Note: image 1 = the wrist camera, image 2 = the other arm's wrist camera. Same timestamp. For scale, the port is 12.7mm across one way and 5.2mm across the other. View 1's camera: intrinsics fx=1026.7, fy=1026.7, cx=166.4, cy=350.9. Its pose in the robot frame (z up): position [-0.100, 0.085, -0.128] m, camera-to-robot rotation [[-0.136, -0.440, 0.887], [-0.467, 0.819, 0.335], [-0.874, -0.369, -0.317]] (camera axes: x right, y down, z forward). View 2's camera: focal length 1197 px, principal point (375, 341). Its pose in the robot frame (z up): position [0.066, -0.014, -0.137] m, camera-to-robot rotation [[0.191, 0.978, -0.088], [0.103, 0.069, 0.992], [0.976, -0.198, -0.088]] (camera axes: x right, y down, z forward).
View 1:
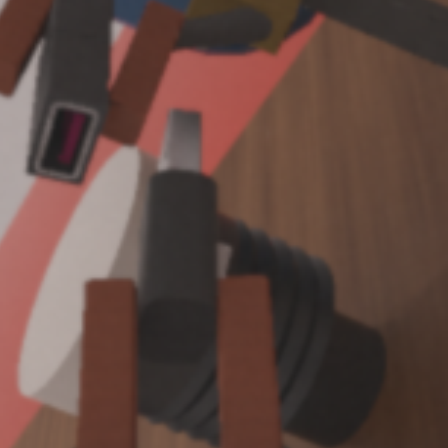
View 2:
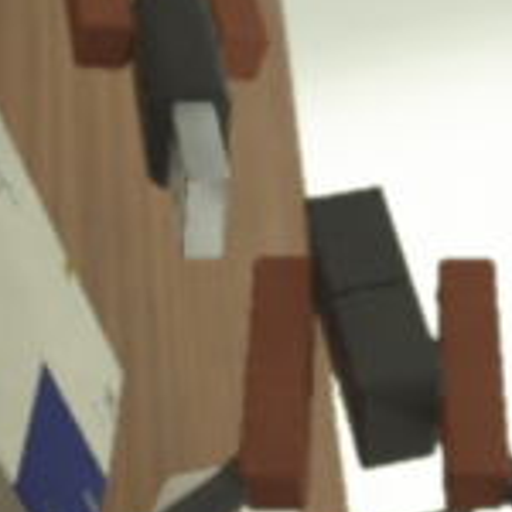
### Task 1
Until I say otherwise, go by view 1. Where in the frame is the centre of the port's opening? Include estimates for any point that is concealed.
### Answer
(65, 142)
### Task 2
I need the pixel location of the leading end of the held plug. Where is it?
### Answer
(179, 139)
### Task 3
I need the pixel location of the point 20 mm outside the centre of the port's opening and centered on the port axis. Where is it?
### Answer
(56, 250)
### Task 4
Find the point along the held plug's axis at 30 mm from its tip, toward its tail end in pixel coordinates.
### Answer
(175, 316)
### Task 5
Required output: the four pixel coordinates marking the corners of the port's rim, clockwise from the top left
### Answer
(57, 104), (94, 113), (73, 176), (38, 168)
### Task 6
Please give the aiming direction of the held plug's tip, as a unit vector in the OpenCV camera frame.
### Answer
[0.02, -0.84, 0.54]
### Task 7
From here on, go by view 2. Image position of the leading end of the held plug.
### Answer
(204, 220)
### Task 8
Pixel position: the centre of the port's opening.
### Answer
(345, 239)
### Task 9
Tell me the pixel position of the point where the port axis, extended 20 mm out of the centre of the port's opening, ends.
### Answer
(308, 116)
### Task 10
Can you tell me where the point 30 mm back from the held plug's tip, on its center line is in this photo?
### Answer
(169, 43)
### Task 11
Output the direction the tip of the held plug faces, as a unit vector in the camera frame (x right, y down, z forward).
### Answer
[0.22, 0.77, -0.60]
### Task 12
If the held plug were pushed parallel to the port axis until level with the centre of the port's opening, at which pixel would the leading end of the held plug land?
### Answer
(206, 226)
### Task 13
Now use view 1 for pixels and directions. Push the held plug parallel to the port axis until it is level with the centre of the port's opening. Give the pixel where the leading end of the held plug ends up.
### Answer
(179, 134)
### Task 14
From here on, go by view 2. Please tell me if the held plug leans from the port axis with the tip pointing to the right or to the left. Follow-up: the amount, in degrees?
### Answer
0 deg
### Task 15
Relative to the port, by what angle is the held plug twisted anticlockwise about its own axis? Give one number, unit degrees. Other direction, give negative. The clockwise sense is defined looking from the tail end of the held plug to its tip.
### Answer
10
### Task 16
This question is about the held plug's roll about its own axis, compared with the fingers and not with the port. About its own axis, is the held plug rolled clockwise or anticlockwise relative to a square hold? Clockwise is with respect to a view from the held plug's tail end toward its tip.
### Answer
clockwise
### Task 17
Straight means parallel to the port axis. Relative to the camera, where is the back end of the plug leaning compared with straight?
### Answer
Away from the camera
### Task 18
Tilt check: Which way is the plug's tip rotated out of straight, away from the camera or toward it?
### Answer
The tip is rotated 2° toward the camera.
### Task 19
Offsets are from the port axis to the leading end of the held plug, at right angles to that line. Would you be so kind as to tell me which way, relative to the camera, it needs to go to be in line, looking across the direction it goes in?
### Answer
Away from the camera
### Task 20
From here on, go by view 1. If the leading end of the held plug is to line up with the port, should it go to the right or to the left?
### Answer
left
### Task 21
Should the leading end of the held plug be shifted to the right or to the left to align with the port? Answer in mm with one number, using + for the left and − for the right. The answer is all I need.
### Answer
15.9
